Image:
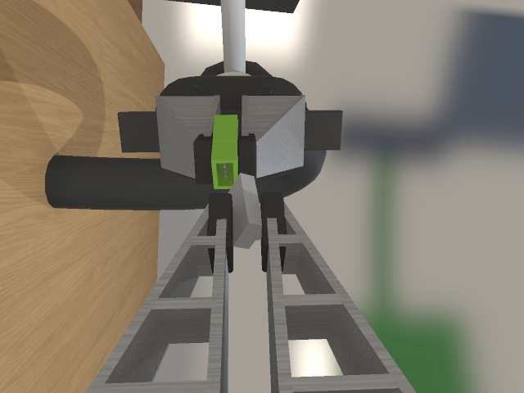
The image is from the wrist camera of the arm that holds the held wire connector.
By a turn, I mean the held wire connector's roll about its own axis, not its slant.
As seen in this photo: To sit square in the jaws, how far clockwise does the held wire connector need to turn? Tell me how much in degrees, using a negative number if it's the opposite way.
-26
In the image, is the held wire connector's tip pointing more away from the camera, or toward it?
away
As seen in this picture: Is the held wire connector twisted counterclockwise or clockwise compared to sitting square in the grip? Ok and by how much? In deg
clockwise, 26°
